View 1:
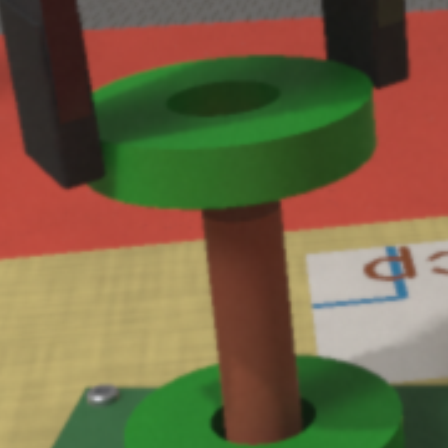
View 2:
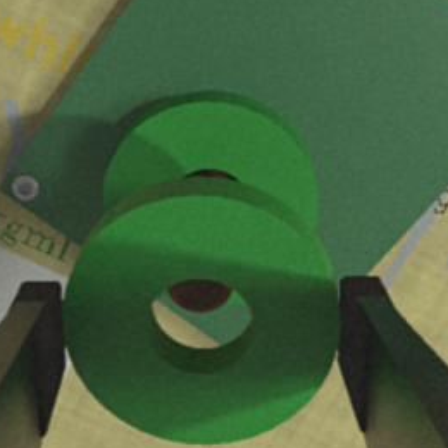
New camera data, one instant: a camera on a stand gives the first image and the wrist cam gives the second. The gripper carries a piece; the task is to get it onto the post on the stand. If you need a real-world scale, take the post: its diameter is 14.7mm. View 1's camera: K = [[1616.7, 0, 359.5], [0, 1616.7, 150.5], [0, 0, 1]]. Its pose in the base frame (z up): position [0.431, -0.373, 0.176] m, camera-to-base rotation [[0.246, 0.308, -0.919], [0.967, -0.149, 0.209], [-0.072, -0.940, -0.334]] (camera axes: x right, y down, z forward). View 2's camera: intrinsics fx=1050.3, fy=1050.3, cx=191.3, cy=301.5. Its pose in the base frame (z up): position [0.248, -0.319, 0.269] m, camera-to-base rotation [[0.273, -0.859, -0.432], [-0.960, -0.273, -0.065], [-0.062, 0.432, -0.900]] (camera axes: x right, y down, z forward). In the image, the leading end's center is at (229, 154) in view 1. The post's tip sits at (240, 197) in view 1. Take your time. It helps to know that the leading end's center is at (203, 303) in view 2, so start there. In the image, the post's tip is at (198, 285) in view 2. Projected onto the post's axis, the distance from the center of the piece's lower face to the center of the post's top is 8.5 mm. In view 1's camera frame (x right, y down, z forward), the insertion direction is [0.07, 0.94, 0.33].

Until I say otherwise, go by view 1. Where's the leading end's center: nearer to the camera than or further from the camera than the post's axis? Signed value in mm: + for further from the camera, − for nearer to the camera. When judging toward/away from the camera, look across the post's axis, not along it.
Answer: -0.6
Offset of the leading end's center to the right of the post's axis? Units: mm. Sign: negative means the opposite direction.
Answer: -1.2
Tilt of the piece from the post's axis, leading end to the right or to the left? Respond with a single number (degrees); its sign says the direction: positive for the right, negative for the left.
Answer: +0.1
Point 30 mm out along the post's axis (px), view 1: (223, 38)
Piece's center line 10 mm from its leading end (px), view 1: (223, 102)
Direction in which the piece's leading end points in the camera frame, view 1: [0.07, 0.94, 0.33]
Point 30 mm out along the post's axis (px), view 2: (189, 354)
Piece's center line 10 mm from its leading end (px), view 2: (200, 325)
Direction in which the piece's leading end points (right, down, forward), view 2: [0.06, -0.43, 0.90]
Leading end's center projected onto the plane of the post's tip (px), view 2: (205, 285)
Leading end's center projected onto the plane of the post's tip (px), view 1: (234, 198)
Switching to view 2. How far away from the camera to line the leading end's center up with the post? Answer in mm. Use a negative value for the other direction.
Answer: +0.2
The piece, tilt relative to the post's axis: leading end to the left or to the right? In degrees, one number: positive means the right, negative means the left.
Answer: -0.1
